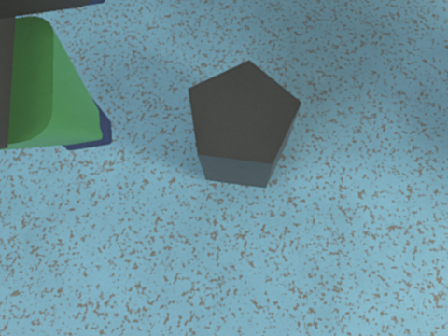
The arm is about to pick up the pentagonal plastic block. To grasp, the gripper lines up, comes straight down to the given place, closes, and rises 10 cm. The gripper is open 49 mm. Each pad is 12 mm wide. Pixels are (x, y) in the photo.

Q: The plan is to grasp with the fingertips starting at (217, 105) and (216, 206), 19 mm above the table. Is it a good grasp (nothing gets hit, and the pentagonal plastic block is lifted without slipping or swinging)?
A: No
